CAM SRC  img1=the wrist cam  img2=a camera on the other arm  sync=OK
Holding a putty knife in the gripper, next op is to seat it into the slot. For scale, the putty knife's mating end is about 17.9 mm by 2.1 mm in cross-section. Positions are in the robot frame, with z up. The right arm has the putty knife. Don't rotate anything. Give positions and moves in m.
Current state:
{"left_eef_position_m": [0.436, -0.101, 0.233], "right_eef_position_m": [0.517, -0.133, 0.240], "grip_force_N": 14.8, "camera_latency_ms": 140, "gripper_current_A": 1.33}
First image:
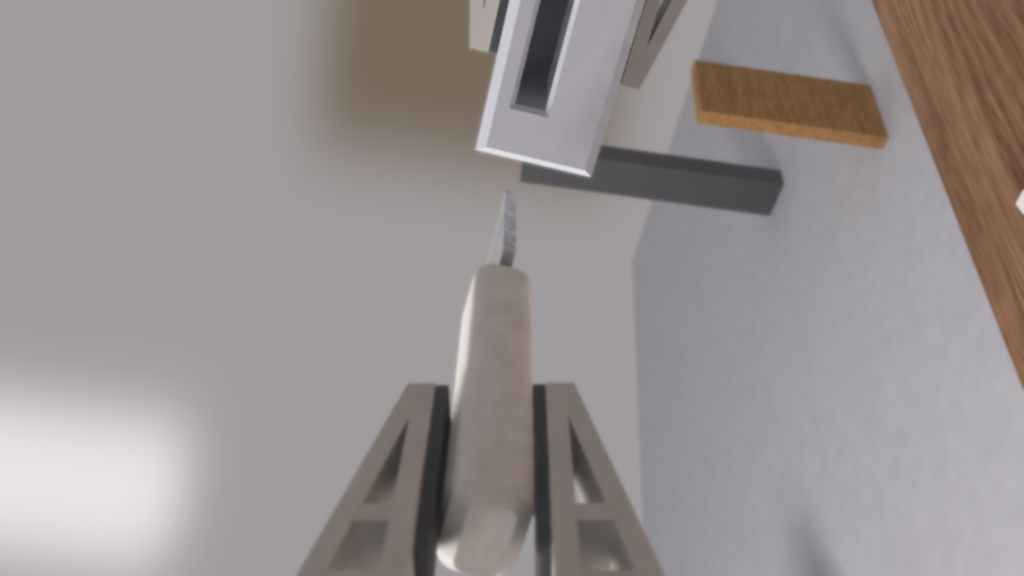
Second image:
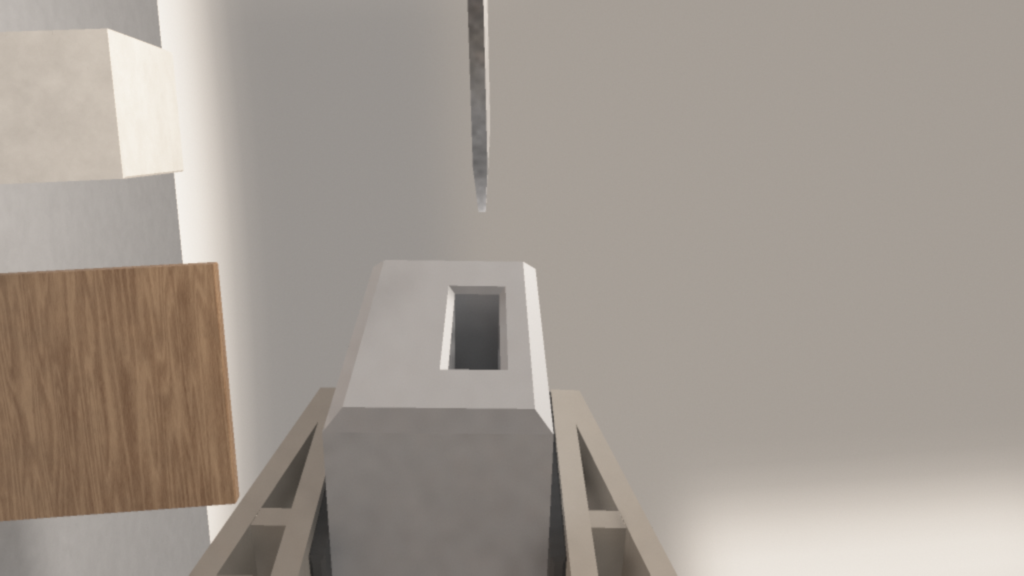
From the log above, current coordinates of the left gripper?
[0.436, -0.101, 0.233]

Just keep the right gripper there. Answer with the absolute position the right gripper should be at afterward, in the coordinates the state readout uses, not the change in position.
[0.517, -0.133, 0.240]
